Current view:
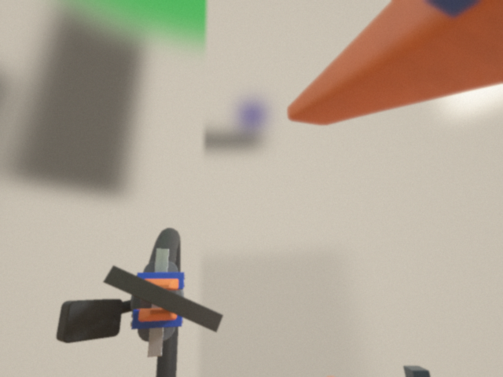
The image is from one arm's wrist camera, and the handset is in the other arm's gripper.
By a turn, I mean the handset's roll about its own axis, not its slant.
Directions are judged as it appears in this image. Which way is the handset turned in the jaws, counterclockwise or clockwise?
Clockwise

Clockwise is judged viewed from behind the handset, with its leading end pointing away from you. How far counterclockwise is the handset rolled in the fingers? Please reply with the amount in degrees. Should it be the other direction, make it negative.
24

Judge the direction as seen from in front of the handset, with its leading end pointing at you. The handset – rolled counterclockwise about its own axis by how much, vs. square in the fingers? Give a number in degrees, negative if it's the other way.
-24

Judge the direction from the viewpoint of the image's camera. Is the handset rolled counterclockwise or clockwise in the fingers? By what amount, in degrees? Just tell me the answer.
24 degrees clockwise
